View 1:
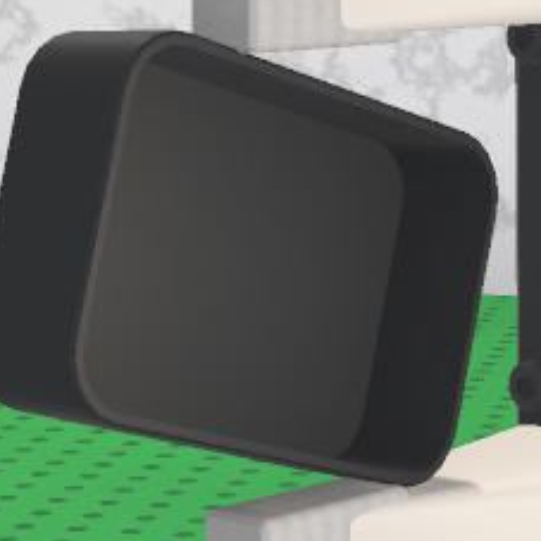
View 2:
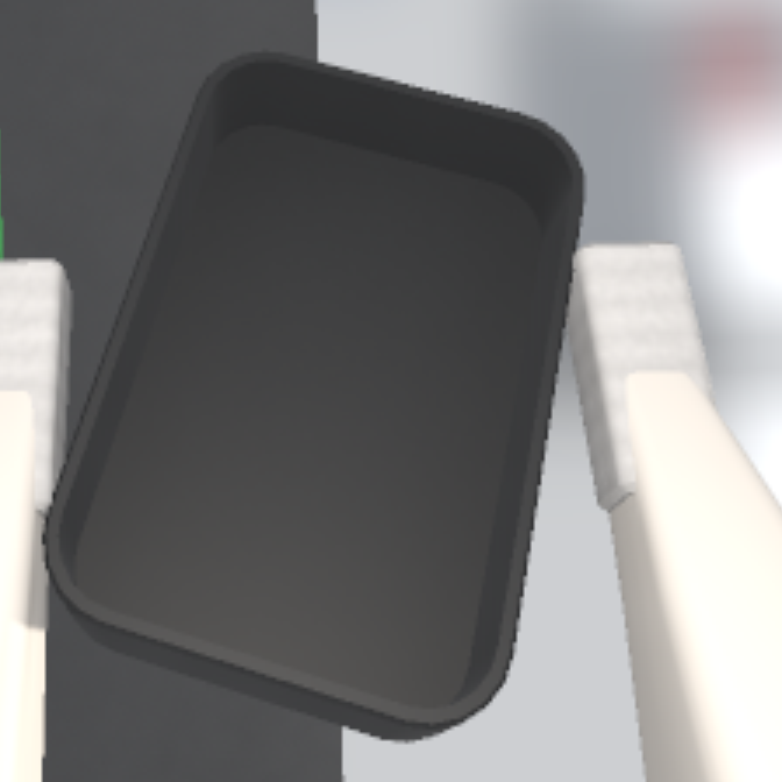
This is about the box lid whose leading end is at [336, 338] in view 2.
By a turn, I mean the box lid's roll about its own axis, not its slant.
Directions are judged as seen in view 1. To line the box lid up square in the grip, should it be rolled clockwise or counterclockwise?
counterclockwise

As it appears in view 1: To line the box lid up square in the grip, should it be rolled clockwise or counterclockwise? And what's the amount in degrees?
counterclockwise, 18°

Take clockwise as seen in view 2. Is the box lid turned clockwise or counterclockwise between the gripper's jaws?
clockwise
